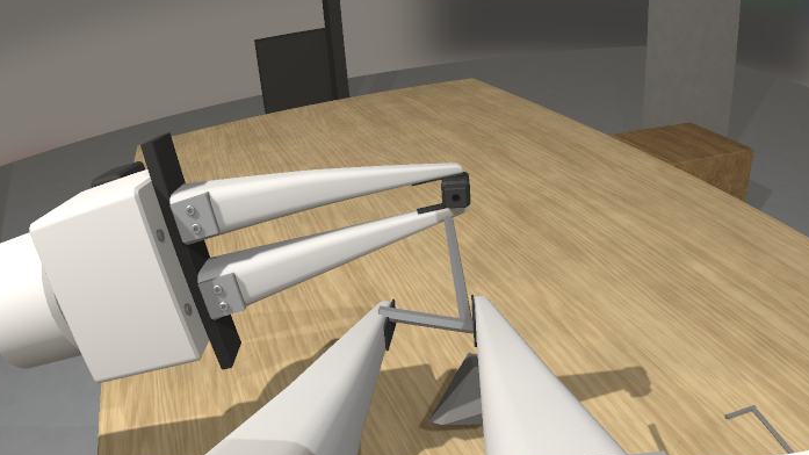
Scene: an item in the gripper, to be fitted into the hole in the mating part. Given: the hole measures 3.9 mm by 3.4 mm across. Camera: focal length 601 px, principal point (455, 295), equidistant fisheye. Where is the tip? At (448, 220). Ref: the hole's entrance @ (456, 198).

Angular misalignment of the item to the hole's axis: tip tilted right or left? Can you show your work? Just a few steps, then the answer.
Tip at (448, 220)
50 mm back along its center line: (461, 291)
If it were straight, that would be at (447, 272)
The difference has a component of 13.8 px right
At about 3.48 px/mm, that's 13.8 / 3.48 = 4.0 mm
Its back end leans asin(4.0 / 50) = 5° that way, so its tip points left
Answer: left

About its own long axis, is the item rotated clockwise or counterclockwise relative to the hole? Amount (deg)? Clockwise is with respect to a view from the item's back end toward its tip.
Hard to tell from this view: somewhere between 27 degrees clockwise and 5 degrees counterclockwise. A closer look or another angle would help.

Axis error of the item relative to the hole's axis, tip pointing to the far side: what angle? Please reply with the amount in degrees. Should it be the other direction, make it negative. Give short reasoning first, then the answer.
Tip at (448, 220)
50 mm back along its center line: (461, 291)
If it were straight, that would be at (447, 272)
The difference has a component of 19.5 px to the far side
At about 3.2 px/mm, that's 19.5 / 3.2 = 6.1 mm
Its back end leans asin(6.1 / 50) = 7° that way, so its tip points to the near side
Answer: -7
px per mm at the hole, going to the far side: 2.4
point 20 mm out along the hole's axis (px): (456, 212)
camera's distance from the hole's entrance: 24.2 cm
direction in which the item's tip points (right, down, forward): [-0.08, -0.52, 0.85]
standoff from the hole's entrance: 25.5 mm
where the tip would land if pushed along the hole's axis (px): (449, 201)
